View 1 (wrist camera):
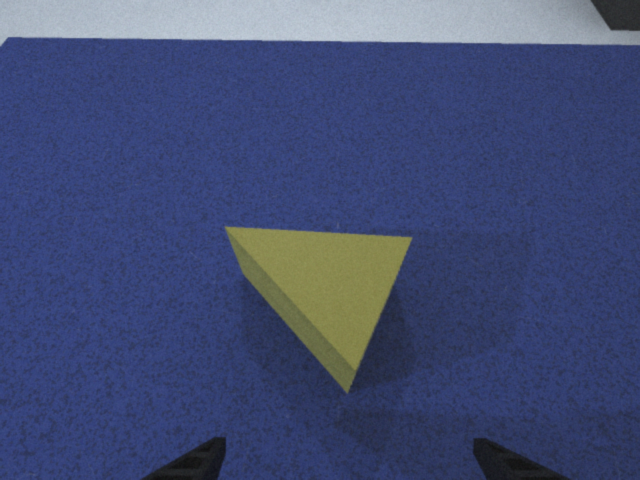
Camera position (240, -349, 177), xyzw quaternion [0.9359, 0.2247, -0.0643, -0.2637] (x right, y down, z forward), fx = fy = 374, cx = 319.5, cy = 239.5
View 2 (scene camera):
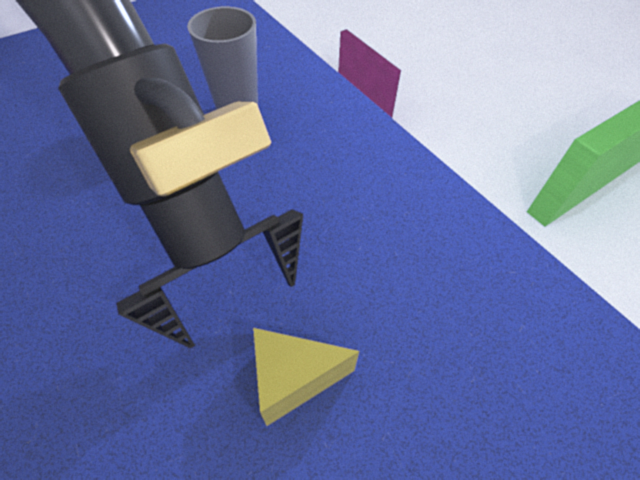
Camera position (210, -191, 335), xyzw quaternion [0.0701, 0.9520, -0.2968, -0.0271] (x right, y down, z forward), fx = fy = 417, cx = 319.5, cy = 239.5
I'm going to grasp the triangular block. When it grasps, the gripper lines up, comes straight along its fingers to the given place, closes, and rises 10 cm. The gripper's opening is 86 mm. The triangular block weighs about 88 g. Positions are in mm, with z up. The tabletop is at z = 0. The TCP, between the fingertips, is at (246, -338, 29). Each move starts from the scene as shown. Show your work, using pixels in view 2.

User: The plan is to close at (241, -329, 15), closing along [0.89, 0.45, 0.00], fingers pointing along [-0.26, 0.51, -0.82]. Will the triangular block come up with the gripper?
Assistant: Open fingertips: (204, 360) and (296, 302)
Their height above the table: 15 mm
Way in: clear.
Between the pads: nothing. They close 12 mm to the side of it.
Answer: No.

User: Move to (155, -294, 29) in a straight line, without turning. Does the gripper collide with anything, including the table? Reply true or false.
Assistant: Path of the gripper's tip: (244, 314) to (367, 351)
Height above the table: 29 mm to 29 mm
After 52 mm, a finger hits the triangular block at (259, 366).
Answer: true

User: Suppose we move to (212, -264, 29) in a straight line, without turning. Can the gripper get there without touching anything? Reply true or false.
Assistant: Path of the gripper's tip: (244, 314) to (297, 403)
Height above the table: 29 mm to 29 mm
After 67 mm, a finger hits the triangular block at (337, 353).
Answer: false

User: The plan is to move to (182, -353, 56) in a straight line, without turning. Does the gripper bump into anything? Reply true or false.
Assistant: Path of the gripper's tip: (244, 314) to (321, 270)
Height above the table: 29 mm to 56 mm
Nothing is in the way.
Answer: false
